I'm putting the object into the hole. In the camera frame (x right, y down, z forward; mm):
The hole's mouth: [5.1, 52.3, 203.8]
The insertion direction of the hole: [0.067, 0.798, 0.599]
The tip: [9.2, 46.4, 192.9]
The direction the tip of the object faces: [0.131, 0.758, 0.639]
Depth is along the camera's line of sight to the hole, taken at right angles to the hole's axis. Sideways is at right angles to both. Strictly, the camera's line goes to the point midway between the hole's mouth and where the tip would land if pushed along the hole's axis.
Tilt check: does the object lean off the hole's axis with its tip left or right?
Right
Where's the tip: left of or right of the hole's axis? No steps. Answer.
Right
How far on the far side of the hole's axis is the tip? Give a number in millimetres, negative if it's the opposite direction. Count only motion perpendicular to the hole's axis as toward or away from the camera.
-5.3
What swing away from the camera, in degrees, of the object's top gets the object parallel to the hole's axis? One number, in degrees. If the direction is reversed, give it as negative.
3
